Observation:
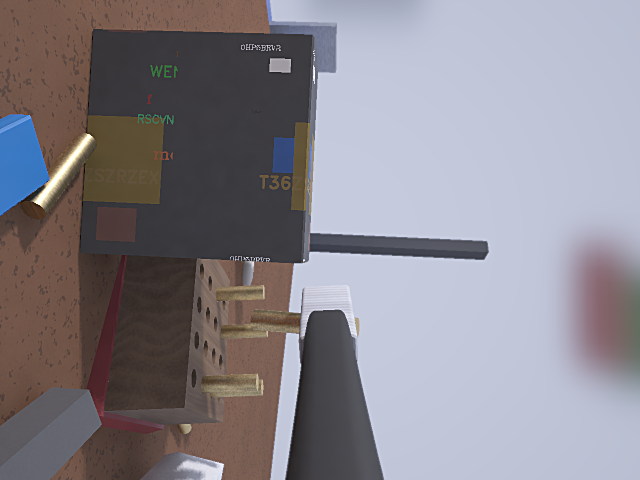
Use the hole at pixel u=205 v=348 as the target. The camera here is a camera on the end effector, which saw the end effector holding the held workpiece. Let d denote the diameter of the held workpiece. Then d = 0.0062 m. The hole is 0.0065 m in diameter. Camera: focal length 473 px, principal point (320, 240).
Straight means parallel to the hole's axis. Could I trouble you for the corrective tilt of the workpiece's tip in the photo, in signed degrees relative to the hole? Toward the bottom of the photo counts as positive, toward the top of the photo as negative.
+7.5°

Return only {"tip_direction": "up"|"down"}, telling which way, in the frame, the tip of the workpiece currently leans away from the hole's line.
{"tip_direction": "up"}

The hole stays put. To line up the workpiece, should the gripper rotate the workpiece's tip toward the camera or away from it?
Rotate the tip 16.2° toward the camera.

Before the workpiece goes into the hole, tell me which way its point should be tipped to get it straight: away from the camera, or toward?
Toward

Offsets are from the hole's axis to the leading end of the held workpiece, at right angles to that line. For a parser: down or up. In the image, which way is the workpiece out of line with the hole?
up

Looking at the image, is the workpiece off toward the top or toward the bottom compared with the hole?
It's off toward the top of the image.

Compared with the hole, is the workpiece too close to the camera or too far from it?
Too close

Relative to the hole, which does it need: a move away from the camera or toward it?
away

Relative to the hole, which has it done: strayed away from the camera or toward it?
toward
